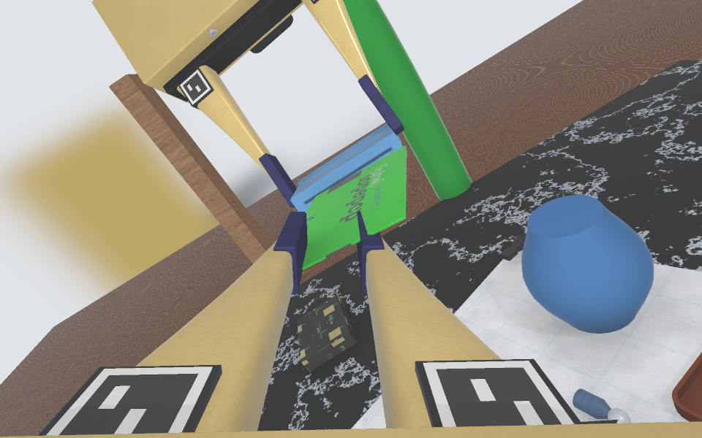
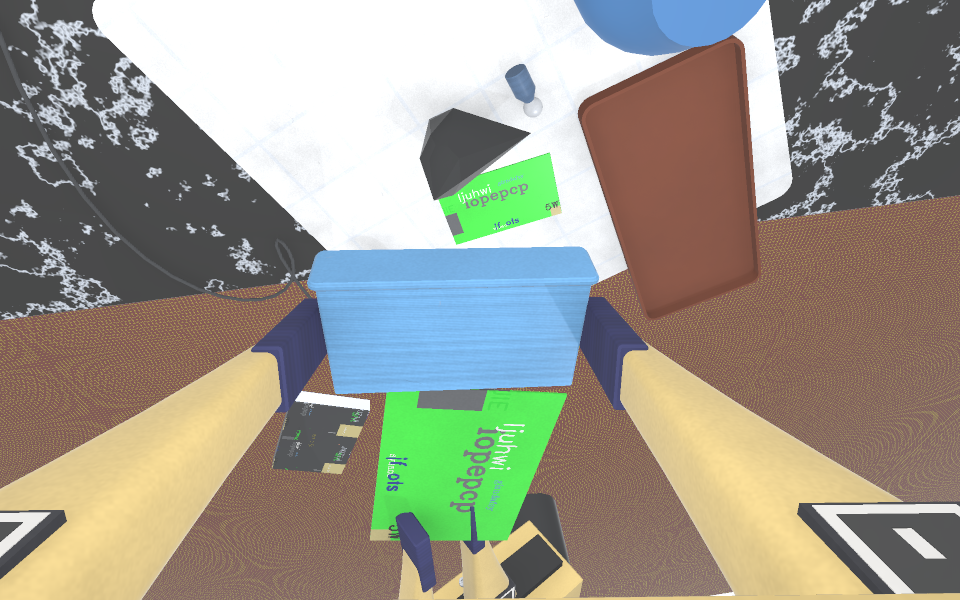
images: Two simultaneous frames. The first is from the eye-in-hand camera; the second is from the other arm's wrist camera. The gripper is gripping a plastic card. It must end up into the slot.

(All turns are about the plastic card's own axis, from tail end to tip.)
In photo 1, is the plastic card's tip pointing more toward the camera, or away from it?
away
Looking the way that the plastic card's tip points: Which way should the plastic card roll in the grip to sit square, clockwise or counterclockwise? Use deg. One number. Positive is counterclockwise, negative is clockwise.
-32
